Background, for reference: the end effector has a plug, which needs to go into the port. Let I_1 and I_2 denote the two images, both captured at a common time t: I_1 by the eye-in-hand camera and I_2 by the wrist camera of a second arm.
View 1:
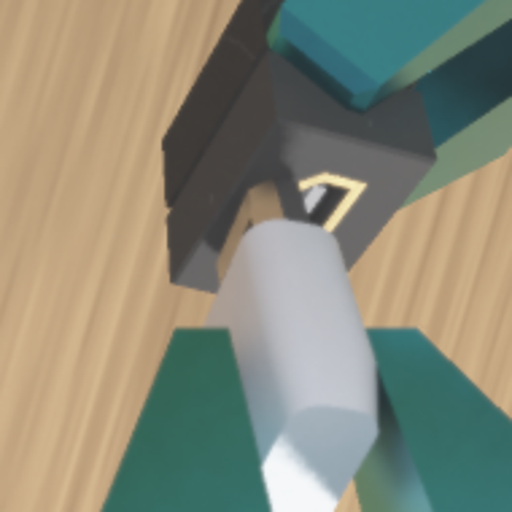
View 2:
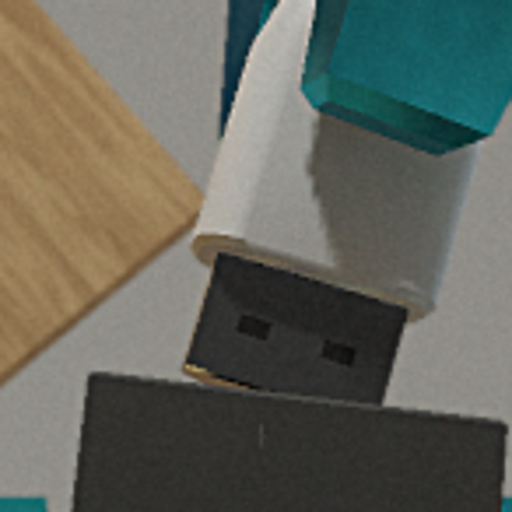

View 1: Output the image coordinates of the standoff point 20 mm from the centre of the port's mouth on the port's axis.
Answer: [319, 390]
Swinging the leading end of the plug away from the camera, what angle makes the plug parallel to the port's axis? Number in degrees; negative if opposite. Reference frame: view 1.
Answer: -9
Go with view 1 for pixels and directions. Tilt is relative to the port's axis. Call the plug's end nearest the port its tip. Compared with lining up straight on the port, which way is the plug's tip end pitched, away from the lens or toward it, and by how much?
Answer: Away from the lens, 9°
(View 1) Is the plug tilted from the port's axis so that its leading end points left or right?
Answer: left
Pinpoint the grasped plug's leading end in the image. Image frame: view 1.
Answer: [252, 230]
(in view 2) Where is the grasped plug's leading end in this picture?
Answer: [274, 401]
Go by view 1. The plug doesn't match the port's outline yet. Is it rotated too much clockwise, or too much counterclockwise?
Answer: It's rotated too much counterclockwise.
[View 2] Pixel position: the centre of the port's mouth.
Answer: [282, 413]
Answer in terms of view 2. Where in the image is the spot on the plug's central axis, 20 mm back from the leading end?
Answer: [348, 146]
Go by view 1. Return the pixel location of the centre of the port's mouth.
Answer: [296, 227]
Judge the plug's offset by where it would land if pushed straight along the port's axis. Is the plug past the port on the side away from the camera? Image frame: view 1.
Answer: No
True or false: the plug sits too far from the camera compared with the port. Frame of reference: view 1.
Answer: False
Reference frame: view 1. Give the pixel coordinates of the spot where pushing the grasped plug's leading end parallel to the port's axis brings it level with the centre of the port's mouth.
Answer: [251, 218]
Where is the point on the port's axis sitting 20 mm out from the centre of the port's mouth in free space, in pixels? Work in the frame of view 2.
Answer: [309, 137]
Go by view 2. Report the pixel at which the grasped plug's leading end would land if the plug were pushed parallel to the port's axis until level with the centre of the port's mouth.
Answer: [272, 423]
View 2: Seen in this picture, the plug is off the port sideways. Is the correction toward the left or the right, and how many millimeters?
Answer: Toward the right, 1 mm
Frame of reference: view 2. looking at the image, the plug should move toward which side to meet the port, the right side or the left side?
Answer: the right side
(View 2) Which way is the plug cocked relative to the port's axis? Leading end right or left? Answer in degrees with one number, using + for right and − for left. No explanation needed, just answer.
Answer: -10
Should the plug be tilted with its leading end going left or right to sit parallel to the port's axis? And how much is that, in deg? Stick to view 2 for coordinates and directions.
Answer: right, 10 deg
